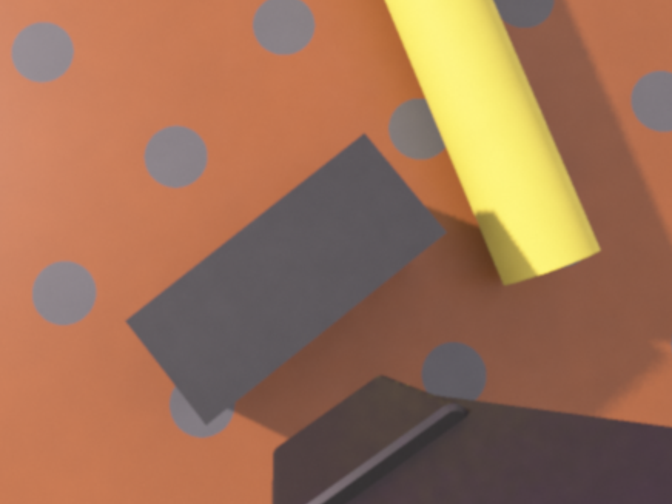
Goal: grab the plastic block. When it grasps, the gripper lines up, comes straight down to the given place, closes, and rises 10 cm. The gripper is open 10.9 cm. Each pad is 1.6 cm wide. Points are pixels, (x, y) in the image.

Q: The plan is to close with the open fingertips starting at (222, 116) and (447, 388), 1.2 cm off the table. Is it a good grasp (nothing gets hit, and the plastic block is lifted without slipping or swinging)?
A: Yes.
